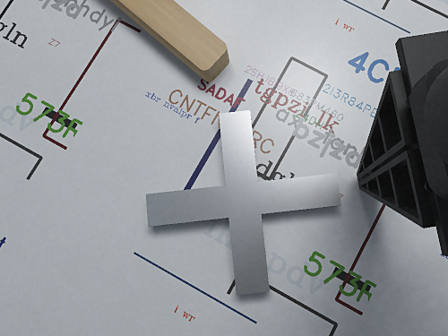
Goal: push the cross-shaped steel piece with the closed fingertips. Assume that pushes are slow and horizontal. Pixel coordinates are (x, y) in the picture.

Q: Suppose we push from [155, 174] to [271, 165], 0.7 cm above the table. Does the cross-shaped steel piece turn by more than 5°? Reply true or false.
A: true
